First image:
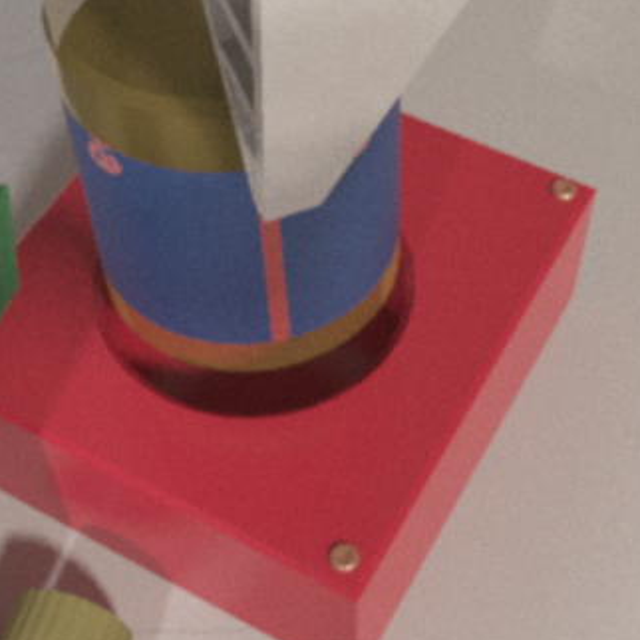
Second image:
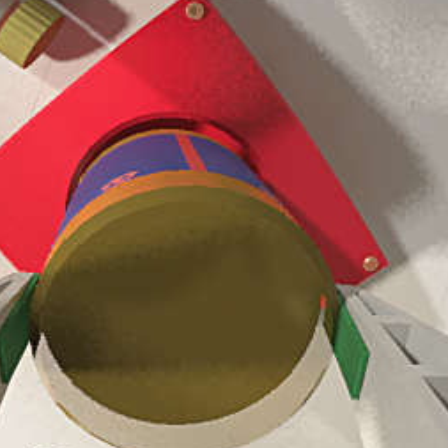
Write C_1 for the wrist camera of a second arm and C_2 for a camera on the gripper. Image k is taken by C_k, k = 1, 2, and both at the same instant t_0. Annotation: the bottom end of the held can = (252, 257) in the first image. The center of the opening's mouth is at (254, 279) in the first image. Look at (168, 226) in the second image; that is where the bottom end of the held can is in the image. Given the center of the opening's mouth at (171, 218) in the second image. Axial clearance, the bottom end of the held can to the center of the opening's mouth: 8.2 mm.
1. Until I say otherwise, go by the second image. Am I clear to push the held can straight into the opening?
Not yet. Swing the held can's rear end 3 deg left, pivoting on its leading end. Then push it straight in.
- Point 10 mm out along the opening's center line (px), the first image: (251, 248)
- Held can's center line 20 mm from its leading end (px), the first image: (244, 187)
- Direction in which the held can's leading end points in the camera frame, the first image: [0.04, 0.63, 0.77]
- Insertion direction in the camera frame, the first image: [0.02, 0.59, 0.81]
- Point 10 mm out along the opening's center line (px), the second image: (171, 228)
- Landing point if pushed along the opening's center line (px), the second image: (168, 217)
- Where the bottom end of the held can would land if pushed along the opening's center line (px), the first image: (255, 282)
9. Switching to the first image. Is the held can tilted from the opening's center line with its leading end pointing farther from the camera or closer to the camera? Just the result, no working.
Closer
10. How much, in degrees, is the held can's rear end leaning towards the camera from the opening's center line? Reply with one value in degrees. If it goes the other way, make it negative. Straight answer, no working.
-3
